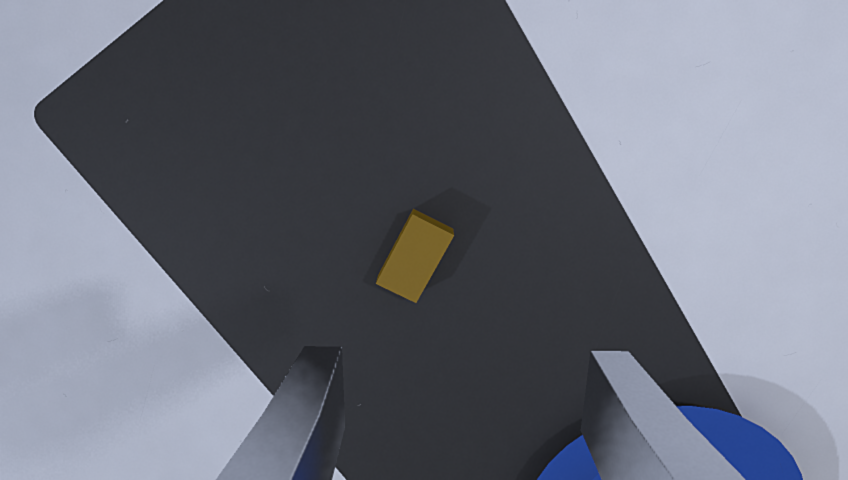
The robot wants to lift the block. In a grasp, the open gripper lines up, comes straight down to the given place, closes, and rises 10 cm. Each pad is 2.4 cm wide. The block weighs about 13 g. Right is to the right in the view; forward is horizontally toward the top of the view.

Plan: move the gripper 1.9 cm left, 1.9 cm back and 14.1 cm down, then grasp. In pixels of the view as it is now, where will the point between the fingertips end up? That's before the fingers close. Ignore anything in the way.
(410, 266)

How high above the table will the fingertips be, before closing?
2.0 cm

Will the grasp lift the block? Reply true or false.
false
